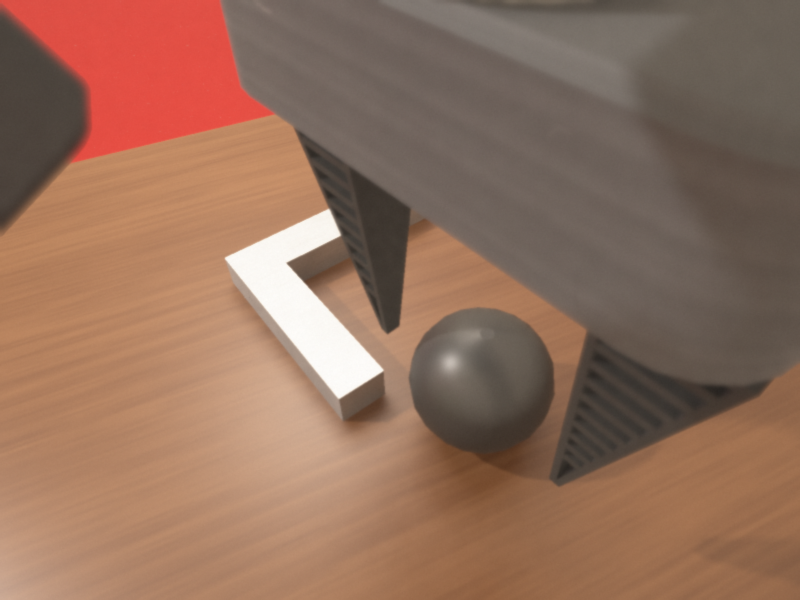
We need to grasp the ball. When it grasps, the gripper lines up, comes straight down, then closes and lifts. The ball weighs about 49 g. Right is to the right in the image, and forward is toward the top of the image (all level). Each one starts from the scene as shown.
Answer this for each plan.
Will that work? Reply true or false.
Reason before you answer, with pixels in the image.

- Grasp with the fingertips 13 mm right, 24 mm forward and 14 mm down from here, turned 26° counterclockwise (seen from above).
Open fingertips: [403, 330] and [592, 390]
Their height above the table: 32 mm
Way in: clear.
The fingers overlap it by 21 mm from their tips.
Width at the pads: 51 mm
Once gripped, the pads press on it about 15° from head-on.
Weight: about 49 g
Center of mass: [480, 379], 6 mm horizontally from the middle of where it's gripped
The pads can hold that.
Answer: true

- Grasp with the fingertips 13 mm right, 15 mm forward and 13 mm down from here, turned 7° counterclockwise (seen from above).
Open fingertips: [419, 326] and [586, 436]
Their height above the table: 34 mm
Way in: clear.
The fingers overlap it by 20 mm from their tips.
Width at the pads: 51 mm
Once gripped, the pads press on it about 10° from head-on.
Weight: about 49 g
Center of mass: [480, 379], 0 mm horizontally from the middle of where it's gripped
The pads can hold that.
Answer: true
